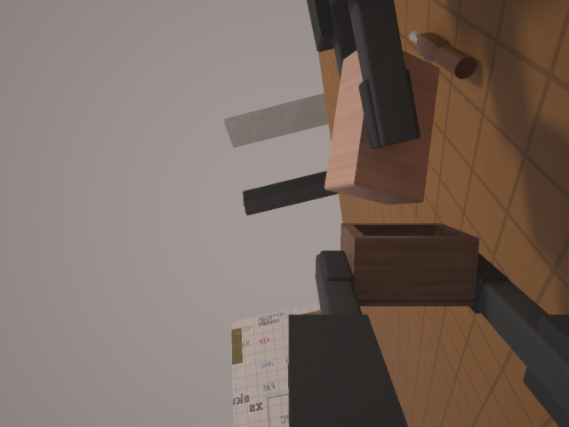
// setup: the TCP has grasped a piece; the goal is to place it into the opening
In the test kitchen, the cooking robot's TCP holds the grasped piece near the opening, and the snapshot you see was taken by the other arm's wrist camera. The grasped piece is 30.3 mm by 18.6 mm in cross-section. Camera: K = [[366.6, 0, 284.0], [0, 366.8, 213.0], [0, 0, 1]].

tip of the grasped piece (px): (372, 196)
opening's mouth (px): (402, 229)
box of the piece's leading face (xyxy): [326, 185, 420, 204]
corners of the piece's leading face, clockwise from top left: (326, 189), (354, 185), (420, 202), (388, 204)
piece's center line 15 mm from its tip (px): (378, 156)
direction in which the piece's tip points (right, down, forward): [-0.16, 0.98, -0.09]
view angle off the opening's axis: 80°
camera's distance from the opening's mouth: 14.2 cm
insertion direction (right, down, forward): [0.00, 0.99, 0.14]
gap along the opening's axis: 12.5 mm
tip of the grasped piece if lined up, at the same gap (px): (404, 196)
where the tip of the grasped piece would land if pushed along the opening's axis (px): (371, 230)
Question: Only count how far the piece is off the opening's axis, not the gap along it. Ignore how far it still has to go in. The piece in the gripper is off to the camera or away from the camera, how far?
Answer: To the camera, 3.6 mm.
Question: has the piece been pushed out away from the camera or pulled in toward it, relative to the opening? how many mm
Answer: pulled in toward the camera, 3.6 mm
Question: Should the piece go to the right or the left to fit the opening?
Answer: It should go to the right.
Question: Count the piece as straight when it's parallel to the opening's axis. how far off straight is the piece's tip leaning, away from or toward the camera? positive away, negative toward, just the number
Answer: -15°
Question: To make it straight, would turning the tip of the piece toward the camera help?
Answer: No
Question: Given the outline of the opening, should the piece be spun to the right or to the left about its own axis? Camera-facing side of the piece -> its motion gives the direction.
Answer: left
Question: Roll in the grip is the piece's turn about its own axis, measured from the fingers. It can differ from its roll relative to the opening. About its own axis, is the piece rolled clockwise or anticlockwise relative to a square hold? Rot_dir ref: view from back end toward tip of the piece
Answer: anticlockwise
